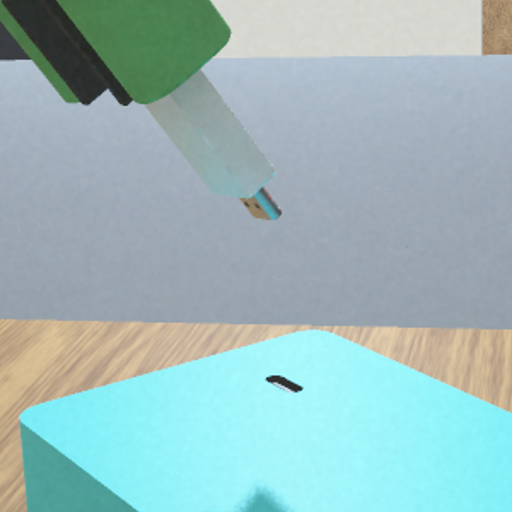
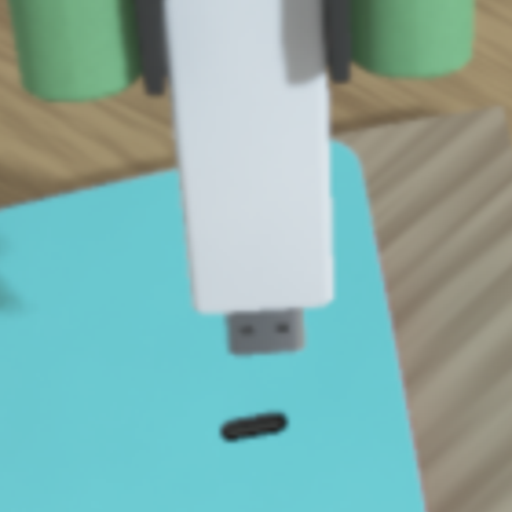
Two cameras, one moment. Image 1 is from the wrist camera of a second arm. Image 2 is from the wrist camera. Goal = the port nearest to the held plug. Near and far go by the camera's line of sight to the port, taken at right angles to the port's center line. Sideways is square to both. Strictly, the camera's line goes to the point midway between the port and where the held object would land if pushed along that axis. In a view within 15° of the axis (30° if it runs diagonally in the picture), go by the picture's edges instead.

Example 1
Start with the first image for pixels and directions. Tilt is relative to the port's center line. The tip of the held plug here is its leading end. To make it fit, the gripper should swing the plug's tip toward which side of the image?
Left
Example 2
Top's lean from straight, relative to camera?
10° toward the camera.
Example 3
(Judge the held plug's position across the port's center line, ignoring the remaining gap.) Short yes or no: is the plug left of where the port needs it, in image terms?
Yes
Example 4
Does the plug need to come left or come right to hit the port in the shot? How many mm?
Right, 1.5 mm
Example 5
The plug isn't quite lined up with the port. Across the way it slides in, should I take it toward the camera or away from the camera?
toward
